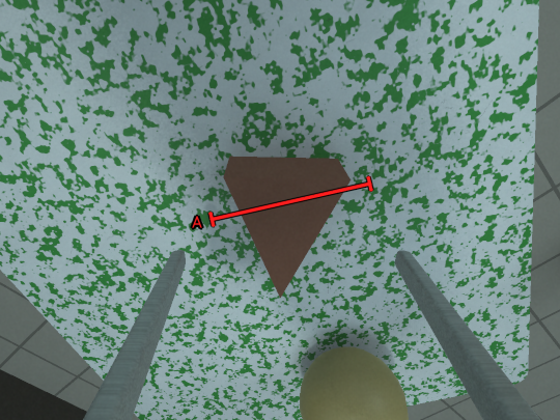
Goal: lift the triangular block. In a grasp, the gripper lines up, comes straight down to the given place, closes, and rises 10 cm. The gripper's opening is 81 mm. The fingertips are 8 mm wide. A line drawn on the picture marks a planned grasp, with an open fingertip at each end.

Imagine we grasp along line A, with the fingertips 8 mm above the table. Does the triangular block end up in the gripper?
Yes
